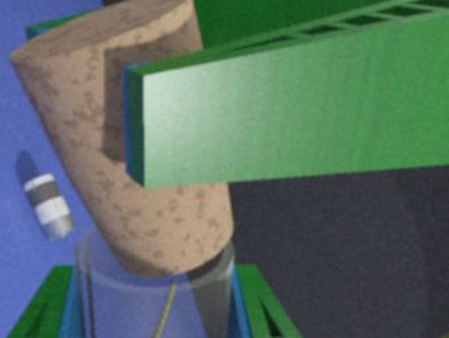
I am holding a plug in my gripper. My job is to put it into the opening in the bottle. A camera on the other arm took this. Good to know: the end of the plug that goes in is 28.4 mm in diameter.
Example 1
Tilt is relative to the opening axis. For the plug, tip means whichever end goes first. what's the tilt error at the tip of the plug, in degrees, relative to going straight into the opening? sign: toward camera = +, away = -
-2°
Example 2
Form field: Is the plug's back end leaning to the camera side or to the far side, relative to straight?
The back end leans 2° to the camera side.
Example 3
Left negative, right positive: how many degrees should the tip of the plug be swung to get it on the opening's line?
-17°
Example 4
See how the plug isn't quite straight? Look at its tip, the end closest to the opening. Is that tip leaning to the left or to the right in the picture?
Right
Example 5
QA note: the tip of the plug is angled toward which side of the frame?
Right
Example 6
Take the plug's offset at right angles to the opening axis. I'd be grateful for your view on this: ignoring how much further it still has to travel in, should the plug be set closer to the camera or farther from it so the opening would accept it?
farther
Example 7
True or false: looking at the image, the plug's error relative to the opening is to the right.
True
